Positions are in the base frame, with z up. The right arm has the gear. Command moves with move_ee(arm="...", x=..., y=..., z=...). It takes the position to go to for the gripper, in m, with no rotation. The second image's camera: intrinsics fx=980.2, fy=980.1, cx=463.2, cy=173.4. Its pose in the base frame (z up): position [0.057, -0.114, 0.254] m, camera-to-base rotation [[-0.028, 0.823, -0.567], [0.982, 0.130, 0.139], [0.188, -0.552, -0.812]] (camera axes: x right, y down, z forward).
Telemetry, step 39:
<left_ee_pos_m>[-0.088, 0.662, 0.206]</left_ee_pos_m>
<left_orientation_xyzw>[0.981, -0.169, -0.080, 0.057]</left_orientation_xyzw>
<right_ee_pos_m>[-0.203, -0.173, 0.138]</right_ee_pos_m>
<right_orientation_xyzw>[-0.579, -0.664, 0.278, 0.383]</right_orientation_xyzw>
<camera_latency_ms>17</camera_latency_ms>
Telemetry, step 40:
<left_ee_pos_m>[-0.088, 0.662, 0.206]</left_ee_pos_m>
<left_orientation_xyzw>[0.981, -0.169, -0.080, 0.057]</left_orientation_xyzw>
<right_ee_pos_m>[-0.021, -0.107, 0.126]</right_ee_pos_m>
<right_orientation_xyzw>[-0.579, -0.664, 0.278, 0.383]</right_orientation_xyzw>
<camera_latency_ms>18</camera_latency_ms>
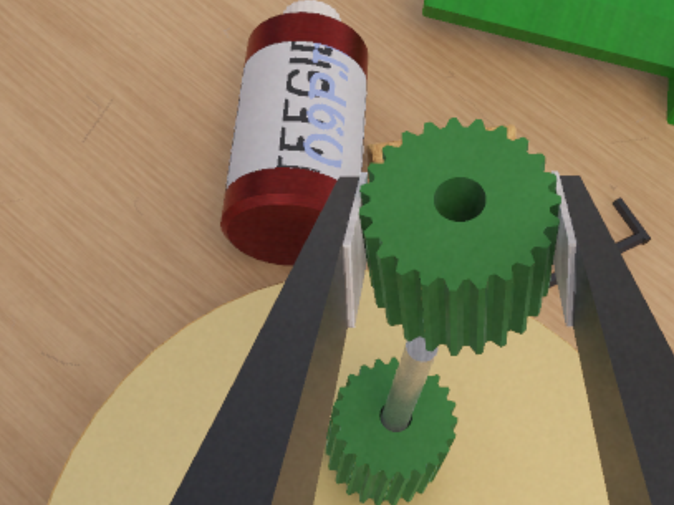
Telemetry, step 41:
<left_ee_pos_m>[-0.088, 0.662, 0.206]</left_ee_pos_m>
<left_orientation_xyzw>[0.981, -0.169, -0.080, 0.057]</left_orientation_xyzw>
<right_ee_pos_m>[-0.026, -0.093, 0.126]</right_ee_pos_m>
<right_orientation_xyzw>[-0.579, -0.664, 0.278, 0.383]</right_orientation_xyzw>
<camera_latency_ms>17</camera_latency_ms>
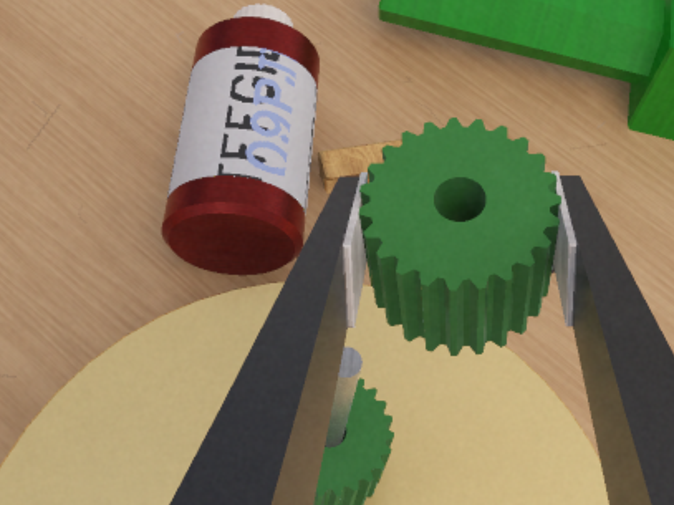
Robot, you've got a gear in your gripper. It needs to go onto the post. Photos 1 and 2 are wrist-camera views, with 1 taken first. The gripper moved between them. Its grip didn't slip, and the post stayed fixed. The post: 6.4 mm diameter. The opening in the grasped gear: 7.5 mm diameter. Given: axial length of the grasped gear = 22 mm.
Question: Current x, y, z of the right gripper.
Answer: [-0.026, -0.093, 0.126]
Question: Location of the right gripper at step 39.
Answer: [-0.203, -0.173, 0.138]
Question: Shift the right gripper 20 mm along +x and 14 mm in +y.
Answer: move_ee(arm="right", x=-0.006, y=-0.079, z=0.126)
